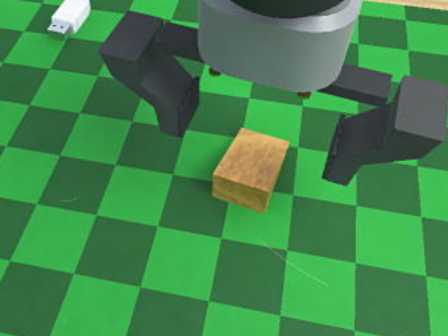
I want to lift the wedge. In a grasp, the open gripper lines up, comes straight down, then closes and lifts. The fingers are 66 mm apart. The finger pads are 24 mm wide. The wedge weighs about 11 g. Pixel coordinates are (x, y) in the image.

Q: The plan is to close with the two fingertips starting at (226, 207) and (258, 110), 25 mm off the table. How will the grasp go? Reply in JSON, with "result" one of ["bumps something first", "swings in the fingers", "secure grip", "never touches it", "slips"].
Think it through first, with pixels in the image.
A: Way in: clear.
Between the pads: nothing. They close 4 mm short of it.
Answer: {"result": "never touches it"}
